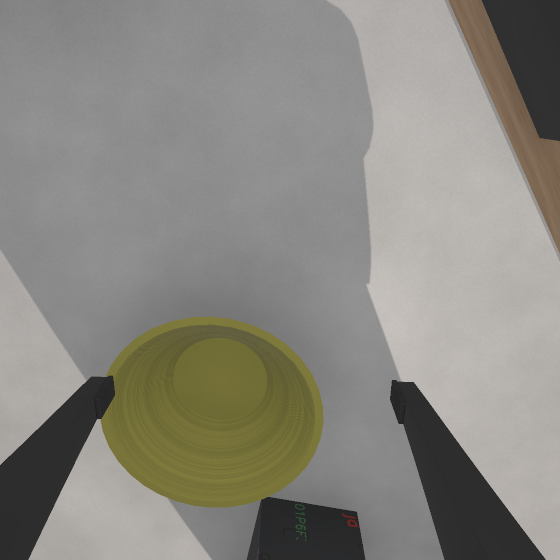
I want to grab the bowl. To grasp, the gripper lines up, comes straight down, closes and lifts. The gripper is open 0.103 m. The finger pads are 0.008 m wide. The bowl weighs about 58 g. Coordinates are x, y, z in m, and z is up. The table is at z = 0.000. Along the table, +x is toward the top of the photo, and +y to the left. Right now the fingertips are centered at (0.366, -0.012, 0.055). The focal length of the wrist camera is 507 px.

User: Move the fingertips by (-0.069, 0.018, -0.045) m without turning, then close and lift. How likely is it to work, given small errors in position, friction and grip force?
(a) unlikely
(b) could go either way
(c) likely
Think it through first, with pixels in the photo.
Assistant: Open fingertips: (122, 457) and (326, 460)
Their height above the table: 0.010 m
Way in: clear.
The fingers overlap it by 0.026 m from their tips.
They meet a corner or a slope.
That's too steep for friction to hold.
Answer: a

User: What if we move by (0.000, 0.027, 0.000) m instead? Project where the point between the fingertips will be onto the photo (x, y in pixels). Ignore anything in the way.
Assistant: (180, 386)

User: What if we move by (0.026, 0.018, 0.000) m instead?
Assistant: (201, 323)

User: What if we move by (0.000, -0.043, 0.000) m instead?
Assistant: (368, 387)

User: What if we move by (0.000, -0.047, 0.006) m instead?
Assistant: (381, 396)

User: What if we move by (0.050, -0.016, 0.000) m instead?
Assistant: (297, 259)

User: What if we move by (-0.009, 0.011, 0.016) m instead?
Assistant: (219, 433)

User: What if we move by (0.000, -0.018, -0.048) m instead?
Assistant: (298, 331)
